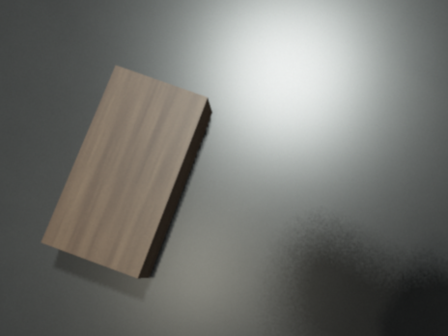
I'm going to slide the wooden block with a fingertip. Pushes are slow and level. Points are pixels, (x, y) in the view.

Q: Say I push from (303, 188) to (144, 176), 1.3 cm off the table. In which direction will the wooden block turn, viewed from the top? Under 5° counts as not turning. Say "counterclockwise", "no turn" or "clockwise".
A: no turn
